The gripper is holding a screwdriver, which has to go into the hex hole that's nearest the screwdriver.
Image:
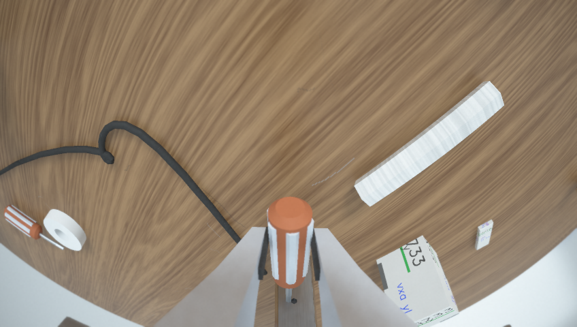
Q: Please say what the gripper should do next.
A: Turn the screwdriver 2° anticlockwise, as seen from its back end. Shift the screwdriver 3.4 mm to the right. Then guide it straight in.
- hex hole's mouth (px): [294, 301]
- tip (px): [288, 300]
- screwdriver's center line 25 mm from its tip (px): [288, 283]
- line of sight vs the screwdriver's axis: 22°
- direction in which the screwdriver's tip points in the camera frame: [-0.01, 0.80, 0.60]
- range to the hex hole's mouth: 16.9 cm
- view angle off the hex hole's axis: 22°
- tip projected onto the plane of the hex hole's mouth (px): [288, 300]
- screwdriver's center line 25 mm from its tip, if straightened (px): [288, 283]
